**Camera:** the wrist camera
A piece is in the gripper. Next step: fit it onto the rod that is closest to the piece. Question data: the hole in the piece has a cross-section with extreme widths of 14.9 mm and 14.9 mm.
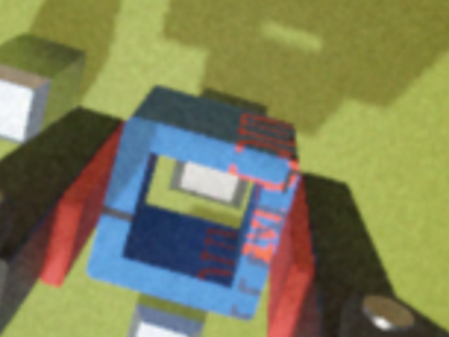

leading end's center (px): [205, 171]
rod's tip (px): [212, 170]
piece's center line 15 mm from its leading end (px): [195, 208]
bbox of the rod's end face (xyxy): [180, 139, 244, 201]
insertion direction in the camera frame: [0.07, -0.26, 0.96]
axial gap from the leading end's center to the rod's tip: 1 mm
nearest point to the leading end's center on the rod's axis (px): [211, 174]
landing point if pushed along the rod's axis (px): [206, 168]
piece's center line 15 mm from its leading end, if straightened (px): [189, 215]
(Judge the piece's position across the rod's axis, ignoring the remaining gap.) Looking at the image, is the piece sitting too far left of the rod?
Yes
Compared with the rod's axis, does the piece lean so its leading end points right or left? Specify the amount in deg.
left, 2 degrees
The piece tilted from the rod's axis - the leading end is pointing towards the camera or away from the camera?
away
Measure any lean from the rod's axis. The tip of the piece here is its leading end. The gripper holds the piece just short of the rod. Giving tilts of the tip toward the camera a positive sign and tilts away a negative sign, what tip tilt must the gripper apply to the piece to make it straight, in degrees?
+4°
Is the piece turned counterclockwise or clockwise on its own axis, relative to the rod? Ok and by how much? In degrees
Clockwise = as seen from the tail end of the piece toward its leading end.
0 degrees
